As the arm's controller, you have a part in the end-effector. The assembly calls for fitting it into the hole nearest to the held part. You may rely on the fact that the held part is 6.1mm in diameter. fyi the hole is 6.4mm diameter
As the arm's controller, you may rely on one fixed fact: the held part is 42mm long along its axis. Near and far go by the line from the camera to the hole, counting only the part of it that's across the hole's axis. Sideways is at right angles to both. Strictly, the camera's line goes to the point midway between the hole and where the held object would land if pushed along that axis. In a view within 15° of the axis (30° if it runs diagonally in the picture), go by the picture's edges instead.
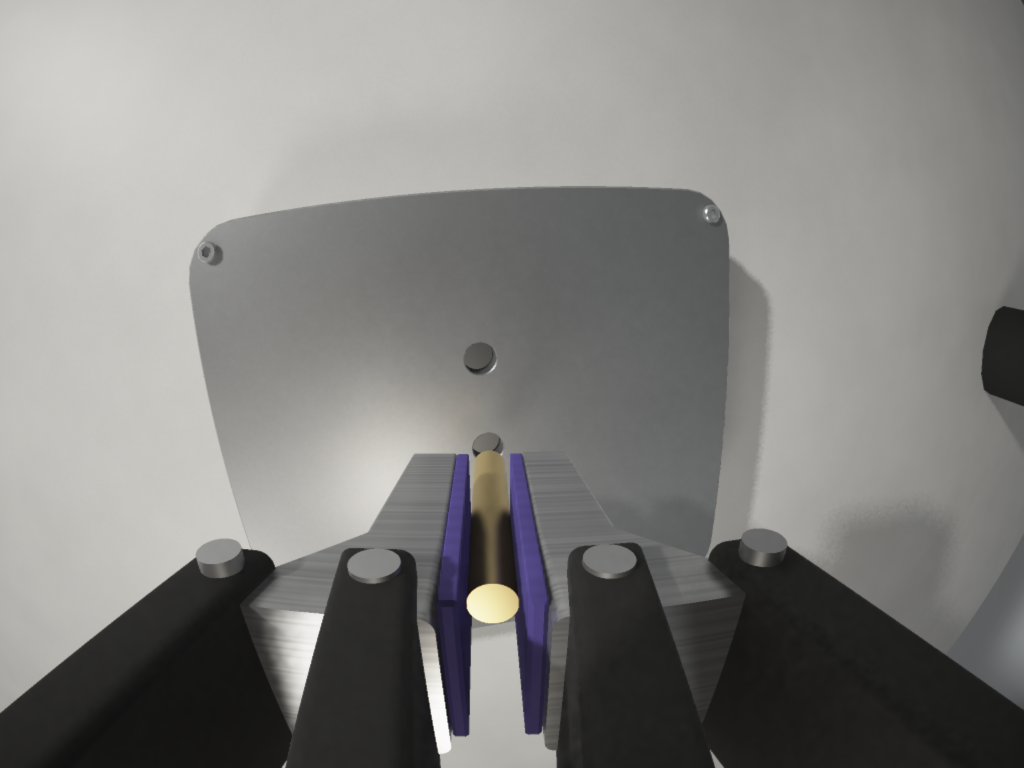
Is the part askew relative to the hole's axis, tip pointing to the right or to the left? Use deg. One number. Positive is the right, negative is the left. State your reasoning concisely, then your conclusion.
Tip at (489, 465)
30 mm back along its center line: (491, 549)
If it were straight, that would be at (525, 551)
The difference has a component of 30.7 px to the left
At about 7.23 px/mm, that's 30.7 / 7.23 = 4.2 mm
Its back end leans asin(4.2 / 30) = 8° that way, so its tip points to the right
Final answer: 8

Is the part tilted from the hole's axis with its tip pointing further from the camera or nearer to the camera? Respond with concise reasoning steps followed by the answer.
Tip at (489, 465)
30 mm back along its center line: (491, 549)
If it were straight, that would be at (525, 551)
The difference has a component of 13.0 px nearer to the camera
At about 5.78 px/mm, that's 13.0 / 5.78 = 2.2 mm
Its back end leans asin(2.2 / 30) = 4° that way, so its tip points further from the camera
Final answer: further
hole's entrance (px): (488, 447)
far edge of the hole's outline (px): (493, 460)
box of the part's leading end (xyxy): [473, 450, 505, 479]
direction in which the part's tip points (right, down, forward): [-0.05, -0.24, 0.97]
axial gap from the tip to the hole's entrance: 8.5 mm
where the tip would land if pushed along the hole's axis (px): (482, 448)
